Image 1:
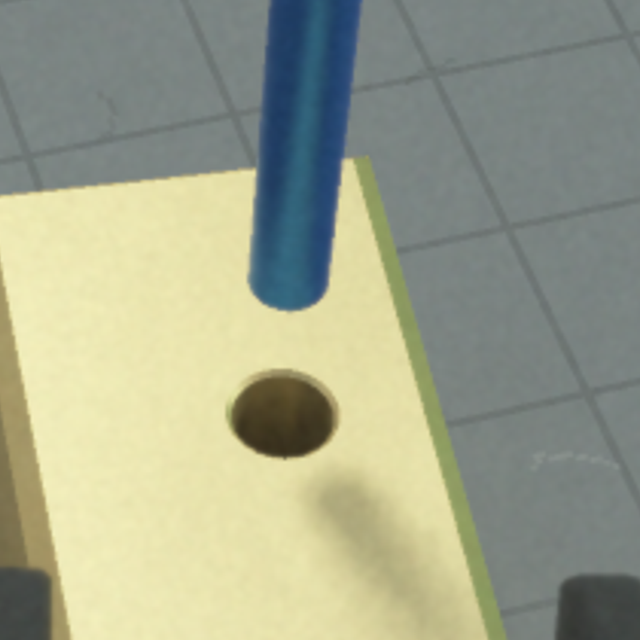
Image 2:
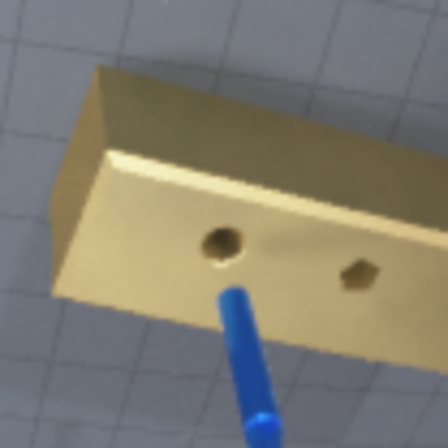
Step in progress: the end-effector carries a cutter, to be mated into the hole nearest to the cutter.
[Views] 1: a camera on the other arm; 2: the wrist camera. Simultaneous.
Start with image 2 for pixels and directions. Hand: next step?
It's lined up and straight, so slide it straight in.
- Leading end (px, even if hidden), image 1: [287, 285]
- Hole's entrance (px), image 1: [282, 413]
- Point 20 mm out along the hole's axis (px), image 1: [301, 235]
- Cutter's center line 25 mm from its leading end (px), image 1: [312, 29]
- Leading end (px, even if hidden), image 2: [232, 297]
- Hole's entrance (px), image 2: [223, 246]
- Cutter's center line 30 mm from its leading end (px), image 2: [262, 424]
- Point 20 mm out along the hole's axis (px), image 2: [241, 317]
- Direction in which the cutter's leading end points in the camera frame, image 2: [0.00, -0.48, 0.88]
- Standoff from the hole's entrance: 14.3 mm
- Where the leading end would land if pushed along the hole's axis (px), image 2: [220, 247]
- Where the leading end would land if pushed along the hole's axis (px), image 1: [275, 409]
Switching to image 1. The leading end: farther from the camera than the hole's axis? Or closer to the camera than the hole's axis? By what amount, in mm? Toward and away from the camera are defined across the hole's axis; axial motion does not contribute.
Farther, 0.3 mm
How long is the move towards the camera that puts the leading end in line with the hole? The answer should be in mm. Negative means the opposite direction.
0.3
